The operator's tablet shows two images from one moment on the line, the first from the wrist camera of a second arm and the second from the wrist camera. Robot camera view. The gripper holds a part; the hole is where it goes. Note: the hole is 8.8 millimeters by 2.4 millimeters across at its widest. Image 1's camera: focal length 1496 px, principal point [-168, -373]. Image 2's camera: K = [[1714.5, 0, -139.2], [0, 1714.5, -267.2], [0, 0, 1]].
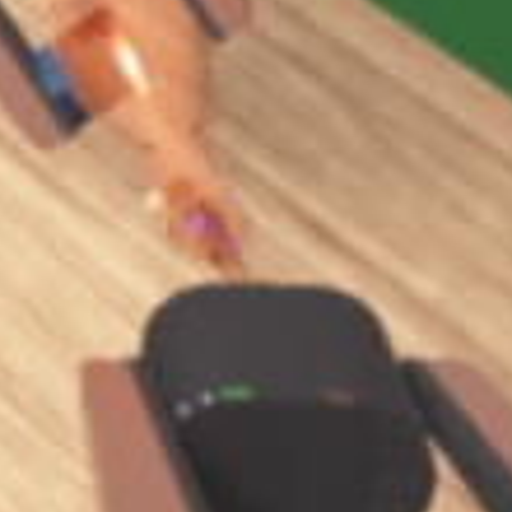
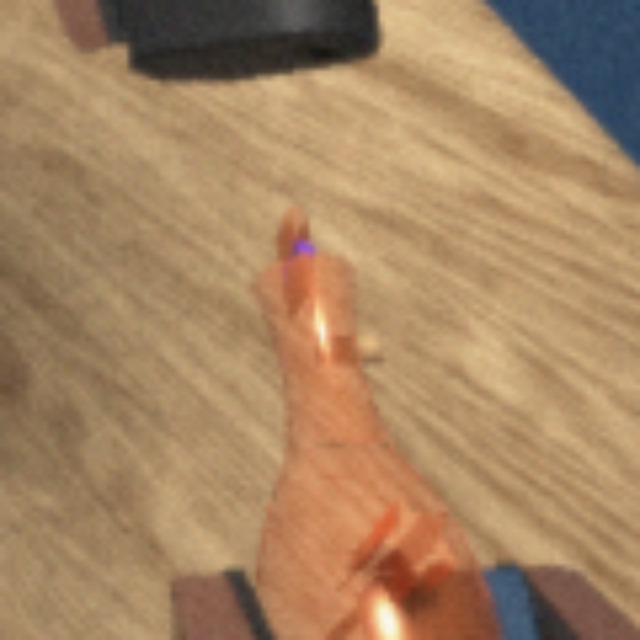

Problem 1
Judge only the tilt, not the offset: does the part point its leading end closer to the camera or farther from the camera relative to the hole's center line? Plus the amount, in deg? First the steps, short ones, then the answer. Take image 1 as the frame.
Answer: Leading end at [226, 268]
30 mm back along its center line: [142, 73]
If it were straight, that would be at [186, 111]
The difference has a component of 50.8 px closer to the camera
At about 6.77 px/mm, that's 50.8 / 6.77 = 7.5 mm
Its rear end leans asin(7.5 / 30) = 14° that way, so its leading end points farther from the camera
Answer: Farther, 14 deg

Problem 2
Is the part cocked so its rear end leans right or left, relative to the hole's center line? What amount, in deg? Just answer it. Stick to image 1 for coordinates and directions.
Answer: Left, 8 deg

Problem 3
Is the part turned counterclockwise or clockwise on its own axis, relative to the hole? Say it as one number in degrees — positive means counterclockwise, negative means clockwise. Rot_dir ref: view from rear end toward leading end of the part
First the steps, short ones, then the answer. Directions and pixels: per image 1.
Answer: Across its leading end, its midline runs from [219, 273] to [232, 264]
Matched to the hole, that would run from [218, 269] to [233, 268]
So it's rolled about 38° clockwise
Answer: -38

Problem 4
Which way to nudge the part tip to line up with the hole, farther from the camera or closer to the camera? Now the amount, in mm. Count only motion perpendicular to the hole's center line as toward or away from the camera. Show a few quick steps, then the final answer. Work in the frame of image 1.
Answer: Image 1: leading end at [226, 268], hole at [193, 351]
Image 2: leading end at [290, 223], hole at [320, 52]
Let g be the gap along the axis, d the offset away from image 1's camera, and s the offset to the right in image 1
s ≈ 5.4 mm
In image 1 it looks 7.7 mm out along the axis: 0.67 g - 0.74 d + 0.02 s = 7.7
In image 2 it looks 15.7 mm out along the axis: 0.98 g + 0.19 d + 0.03 s = 15.7
Solving: g = 15.2 mm, d = 3.5 mm
Answer: Closer, 3.5 mm

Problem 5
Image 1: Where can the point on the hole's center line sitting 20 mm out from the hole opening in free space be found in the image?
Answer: [166, 222]

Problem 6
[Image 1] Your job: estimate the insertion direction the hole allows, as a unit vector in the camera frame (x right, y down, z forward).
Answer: [-0.08, 0.28, -0.96]

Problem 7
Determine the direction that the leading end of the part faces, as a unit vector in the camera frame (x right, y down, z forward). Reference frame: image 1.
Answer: [0.13, 0.47, -0.88]

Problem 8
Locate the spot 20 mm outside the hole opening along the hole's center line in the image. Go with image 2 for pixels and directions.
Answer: [347, 270]

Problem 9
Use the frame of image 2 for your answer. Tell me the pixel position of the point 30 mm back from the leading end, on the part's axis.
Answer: [362, 563]

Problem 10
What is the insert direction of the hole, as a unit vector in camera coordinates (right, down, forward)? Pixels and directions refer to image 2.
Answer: [-0.02, -0.92, 0.38]

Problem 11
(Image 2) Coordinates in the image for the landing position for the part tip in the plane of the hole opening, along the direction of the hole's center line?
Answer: [273, 65]

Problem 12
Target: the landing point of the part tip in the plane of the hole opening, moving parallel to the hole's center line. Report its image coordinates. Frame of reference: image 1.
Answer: [252, 371]
